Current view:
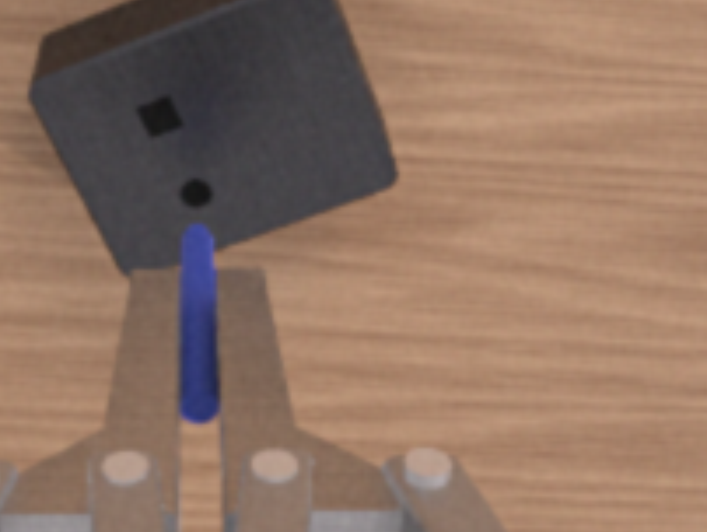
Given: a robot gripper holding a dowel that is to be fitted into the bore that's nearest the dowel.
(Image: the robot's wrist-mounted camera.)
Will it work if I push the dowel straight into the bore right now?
Yes. It's lined up and straight, so guide it straight in.
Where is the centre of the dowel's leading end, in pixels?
(197, 232)
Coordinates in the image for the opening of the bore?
(196, 193)
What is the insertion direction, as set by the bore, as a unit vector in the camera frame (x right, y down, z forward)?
[-0.01, -0.54, 0.84]
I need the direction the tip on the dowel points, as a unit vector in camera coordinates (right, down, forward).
[-0.01, -0.52, 0.85]
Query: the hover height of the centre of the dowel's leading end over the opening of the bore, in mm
11.8 mm
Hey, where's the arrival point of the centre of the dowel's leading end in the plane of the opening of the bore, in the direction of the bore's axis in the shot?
(196, 193)
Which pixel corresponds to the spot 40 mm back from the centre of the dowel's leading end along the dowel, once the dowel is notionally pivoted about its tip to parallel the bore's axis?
(198, 400)
